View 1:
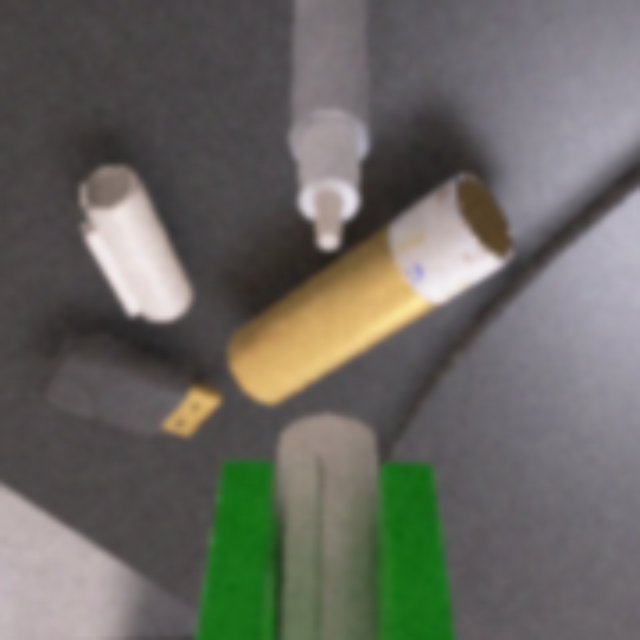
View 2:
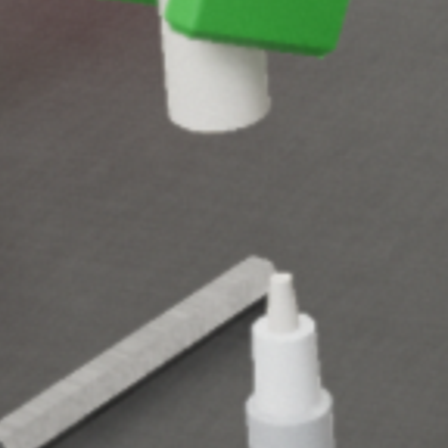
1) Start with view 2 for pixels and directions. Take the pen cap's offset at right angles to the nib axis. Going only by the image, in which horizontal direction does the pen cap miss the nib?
Leftward
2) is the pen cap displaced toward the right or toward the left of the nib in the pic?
toward the left
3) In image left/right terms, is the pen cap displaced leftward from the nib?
Yes
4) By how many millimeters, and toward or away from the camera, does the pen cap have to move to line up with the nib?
4.3 mm away from the camera.
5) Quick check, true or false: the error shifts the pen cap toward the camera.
True
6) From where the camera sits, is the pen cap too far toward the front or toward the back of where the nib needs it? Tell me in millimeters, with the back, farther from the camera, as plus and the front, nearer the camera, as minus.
-4.3 mm
